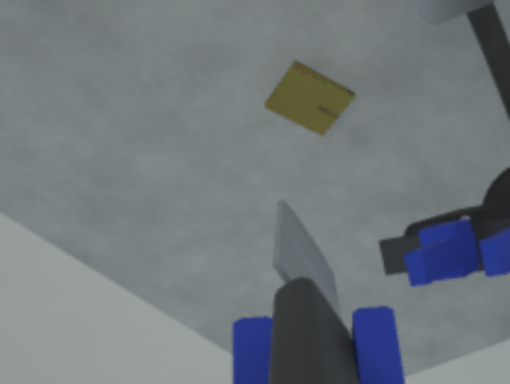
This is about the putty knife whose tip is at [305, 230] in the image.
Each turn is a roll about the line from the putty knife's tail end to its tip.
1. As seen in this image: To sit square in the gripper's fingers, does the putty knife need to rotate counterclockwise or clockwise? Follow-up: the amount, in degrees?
clockwise, 29°
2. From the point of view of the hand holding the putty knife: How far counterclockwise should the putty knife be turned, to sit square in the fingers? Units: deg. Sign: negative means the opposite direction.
-29
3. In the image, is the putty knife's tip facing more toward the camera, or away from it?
away
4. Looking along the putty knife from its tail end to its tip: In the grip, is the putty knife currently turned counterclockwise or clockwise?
counterclockwise
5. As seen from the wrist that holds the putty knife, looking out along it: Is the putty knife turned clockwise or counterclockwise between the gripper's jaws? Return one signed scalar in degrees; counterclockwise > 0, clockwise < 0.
29
